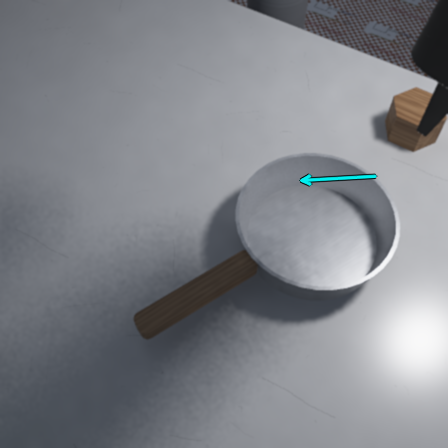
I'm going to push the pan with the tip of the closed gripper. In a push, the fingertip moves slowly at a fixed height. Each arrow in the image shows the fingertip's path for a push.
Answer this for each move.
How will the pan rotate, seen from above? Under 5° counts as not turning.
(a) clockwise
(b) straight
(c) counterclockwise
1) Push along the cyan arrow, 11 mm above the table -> c
